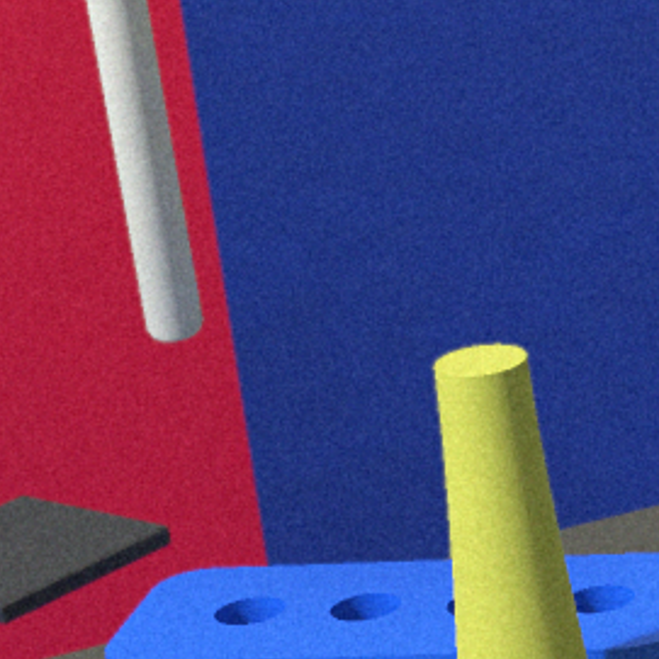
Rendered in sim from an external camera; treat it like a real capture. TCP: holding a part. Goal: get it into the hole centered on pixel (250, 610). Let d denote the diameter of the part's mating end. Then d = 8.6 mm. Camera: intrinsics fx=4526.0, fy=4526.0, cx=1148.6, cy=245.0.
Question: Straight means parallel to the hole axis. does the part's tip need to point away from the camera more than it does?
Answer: no
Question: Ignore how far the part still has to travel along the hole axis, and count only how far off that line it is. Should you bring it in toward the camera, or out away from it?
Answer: In toward the camera
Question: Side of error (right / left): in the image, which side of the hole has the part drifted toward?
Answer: Left
